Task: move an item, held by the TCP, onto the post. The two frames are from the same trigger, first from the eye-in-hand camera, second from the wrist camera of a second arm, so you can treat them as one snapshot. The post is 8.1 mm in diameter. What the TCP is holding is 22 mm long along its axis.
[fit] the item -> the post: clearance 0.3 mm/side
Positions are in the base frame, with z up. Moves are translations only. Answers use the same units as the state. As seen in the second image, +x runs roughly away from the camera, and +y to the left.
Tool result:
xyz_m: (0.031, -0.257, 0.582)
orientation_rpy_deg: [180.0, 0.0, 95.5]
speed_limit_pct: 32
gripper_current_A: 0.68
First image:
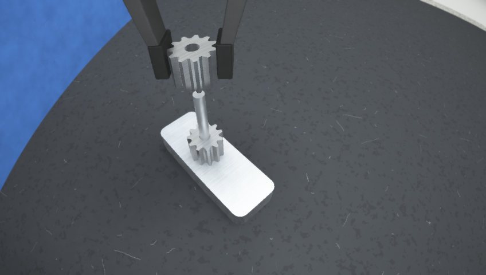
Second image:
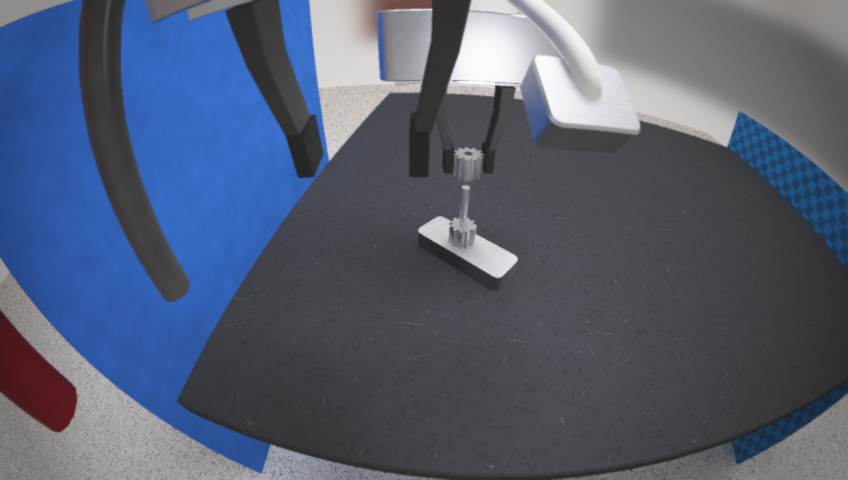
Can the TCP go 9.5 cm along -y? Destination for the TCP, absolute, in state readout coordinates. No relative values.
(0.031, -0.352, 0.582)
